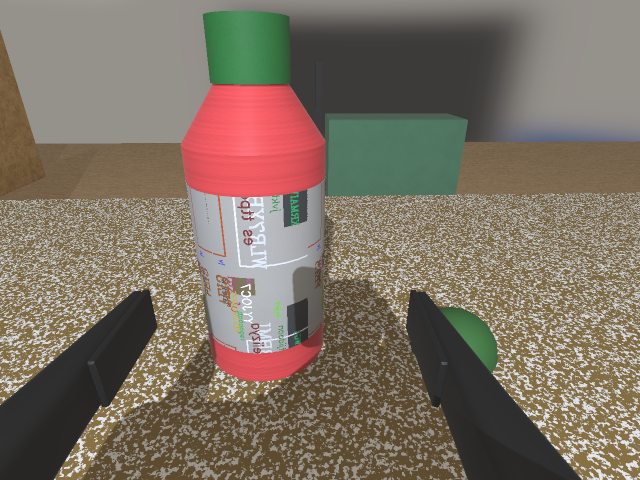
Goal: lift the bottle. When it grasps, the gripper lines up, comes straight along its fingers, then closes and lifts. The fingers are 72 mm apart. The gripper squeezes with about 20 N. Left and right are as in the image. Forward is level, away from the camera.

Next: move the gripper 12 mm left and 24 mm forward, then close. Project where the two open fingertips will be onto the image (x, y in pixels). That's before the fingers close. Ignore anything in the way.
(145, 267) and (356, 268)

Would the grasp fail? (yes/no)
yes

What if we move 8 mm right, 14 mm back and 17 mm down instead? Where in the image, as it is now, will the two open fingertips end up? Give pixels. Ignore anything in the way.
(172, 393) and (440, 393)

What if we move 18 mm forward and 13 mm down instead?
(181, 309) and (392, 309)
